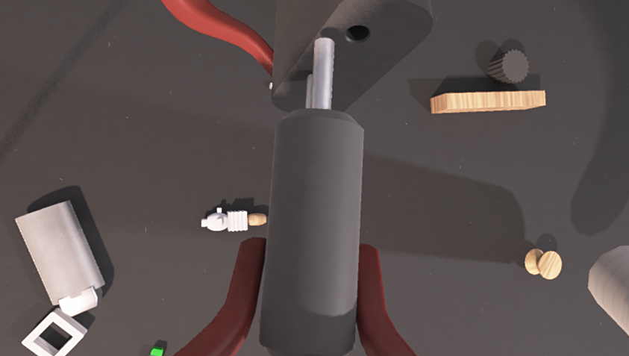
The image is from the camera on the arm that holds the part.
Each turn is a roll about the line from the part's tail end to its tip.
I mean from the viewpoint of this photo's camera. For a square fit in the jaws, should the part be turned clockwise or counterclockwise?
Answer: Counterclockwise
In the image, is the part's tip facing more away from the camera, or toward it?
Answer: Away
